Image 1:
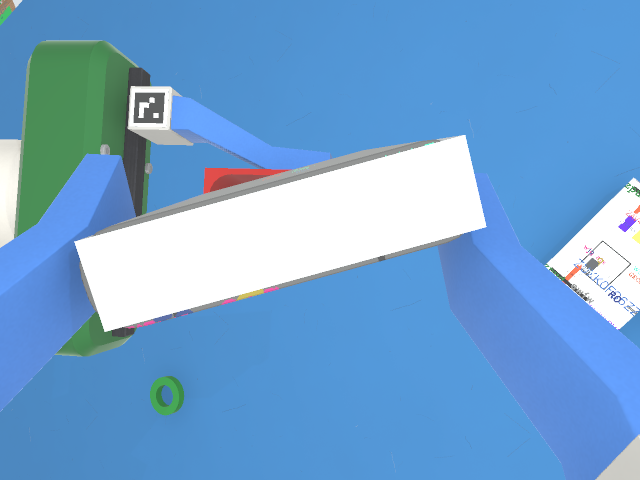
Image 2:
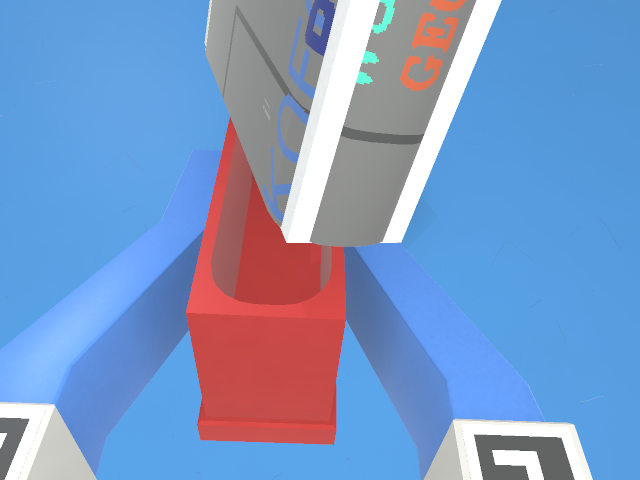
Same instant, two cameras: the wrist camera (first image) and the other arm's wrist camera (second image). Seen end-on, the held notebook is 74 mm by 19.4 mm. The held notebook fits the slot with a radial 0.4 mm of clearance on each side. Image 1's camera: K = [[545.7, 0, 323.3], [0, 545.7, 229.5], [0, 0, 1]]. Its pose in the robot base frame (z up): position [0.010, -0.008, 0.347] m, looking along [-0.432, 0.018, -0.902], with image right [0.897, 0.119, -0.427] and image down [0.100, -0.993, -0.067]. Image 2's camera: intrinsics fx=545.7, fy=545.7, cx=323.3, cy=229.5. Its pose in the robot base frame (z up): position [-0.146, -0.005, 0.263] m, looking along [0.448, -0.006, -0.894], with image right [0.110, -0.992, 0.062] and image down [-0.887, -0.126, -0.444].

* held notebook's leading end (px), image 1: (290, 199)
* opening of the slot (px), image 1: (306, 203)
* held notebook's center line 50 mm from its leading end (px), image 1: (286, 212)
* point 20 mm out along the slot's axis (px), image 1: (297, 196)
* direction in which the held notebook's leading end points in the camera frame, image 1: [-0.04, -0.13, 0.99]
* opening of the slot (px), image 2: (281, 158)
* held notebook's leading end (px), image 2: (281, 121)
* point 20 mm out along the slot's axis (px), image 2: (283, 69)
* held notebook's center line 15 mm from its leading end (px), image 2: (298, 41)
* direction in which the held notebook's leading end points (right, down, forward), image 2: [-0.24, 0.79, 0.56]
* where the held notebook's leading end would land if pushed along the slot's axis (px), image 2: (280, 170)
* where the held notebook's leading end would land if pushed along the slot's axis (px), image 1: (295, 202)
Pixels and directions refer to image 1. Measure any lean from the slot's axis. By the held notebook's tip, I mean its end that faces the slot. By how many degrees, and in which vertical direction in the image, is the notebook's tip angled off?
11° up
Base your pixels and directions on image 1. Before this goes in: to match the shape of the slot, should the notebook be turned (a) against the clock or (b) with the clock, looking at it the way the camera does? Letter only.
b
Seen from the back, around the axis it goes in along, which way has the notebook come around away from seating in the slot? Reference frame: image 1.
Counterclockwise
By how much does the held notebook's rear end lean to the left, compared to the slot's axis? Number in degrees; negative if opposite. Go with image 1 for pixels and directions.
-9
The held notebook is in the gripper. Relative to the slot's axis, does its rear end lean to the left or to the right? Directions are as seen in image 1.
right
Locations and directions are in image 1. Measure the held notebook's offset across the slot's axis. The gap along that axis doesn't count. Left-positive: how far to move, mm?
-3.9 mm
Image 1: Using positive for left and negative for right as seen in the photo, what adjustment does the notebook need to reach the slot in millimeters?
-3.9 mm
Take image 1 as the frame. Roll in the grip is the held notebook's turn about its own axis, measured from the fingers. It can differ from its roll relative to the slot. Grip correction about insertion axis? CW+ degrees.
+18°
